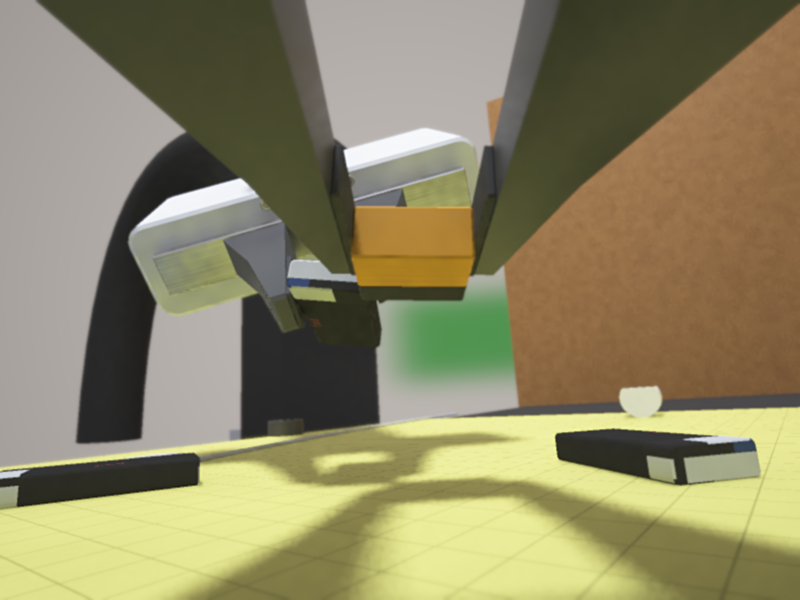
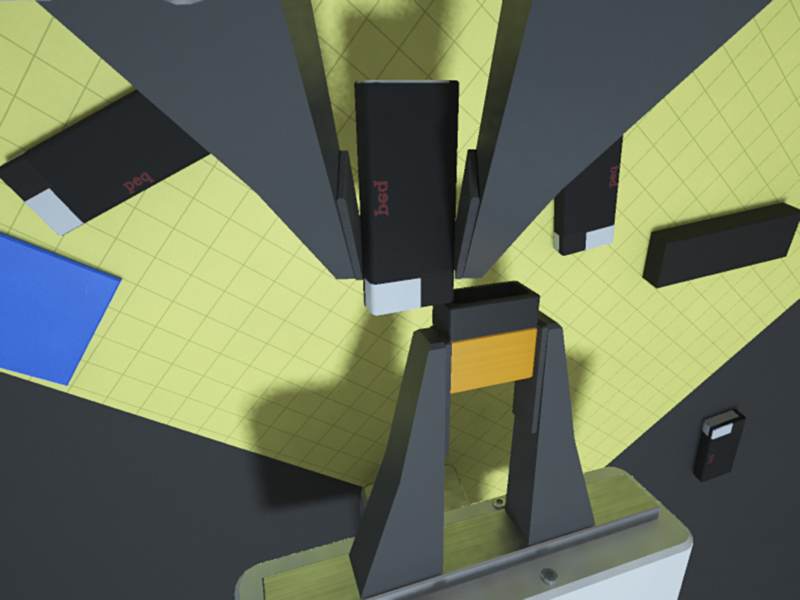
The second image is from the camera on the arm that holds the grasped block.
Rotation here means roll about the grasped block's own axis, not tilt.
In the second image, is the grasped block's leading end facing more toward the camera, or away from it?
away

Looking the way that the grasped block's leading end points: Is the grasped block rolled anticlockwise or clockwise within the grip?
anticlockwise
